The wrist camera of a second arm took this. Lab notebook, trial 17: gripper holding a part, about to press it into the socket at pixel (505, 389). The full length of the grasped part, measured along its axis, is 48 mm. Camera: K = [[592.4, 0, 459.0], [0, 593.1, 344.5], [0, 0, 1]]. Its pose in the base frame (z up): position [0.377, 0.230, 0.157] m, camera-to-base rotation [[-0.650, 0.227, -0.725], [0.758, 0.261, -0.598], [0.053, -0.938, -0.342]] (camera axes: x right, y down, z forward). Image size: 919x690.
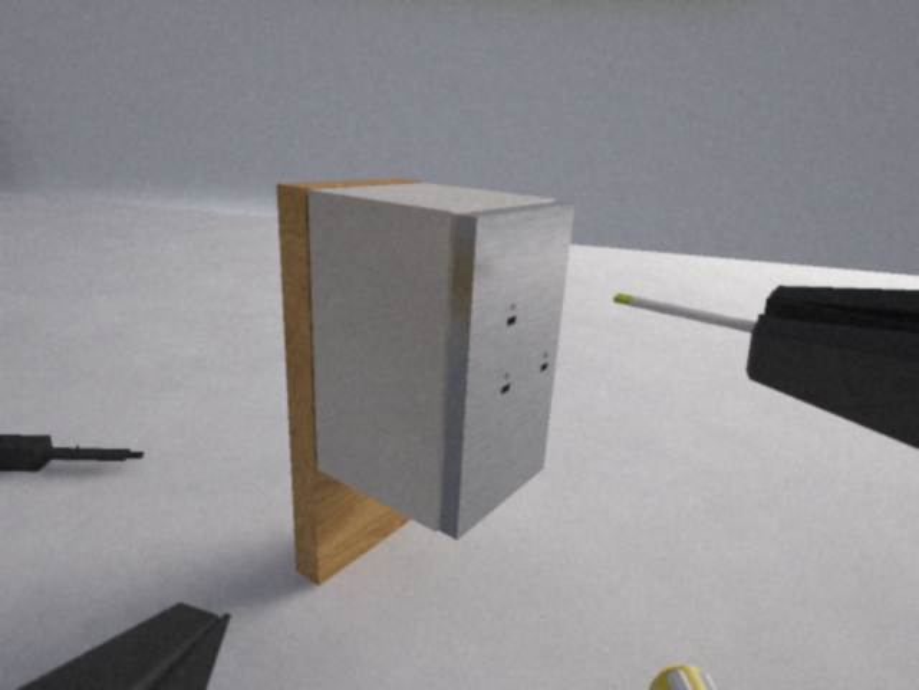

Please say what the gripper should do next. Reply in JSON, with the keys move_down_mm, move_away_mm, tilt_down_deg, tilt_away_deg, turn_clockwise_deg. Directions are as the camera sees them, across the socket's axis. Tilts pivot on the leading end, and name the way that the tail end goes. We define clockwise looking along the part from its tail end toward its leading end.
{"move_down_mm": 32.2, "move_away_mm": -8.6, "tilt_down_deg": 0, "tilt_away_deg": -2, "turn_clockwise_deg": 9}
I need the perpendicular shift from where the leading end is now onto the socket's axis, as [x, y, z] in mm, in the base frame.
[19.5, 1.4, -27.1]
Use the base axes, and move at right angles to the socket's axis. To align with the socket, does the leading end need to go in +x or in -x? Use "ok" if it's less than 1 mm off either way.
+x
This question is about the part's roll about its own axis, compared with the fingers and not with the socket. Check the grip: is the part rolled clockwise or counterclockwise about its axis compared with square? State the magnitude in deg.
Hard to tell from this view: somewhere between 57° clockwise and 8° clockwise. A closer look or another angle would help.
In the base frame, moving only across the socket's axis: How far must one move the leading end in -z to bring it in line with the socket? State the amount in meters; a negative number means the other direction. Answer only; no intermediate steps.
0.0271
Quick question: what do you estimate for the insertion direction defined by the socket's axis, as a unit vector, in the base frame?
[0.07, -1.00, 0.00]
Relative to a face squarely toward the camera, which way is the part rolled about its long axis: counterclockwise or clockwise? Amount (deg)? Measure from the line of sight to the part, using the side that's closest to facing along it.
Hard to tell from this view: somewhere between 14° clockwise and 35° counterclockwise. A closer look or another angle would help.
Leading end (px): (615, 297)
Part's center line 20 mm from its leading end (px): (690, 313)
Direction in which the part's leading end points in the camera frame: [-0.82, -0.25, 0.52]
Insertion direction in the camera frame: [-0.80, -0.24, 0.54]
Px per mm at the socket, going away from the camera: 1.7
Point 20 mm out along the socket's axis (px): (570, 410)
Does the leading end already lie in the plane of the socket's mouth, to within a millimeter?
No
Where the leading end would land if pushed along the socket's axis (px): (549, 283)
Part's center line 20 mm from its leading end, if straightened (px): (690, 313)
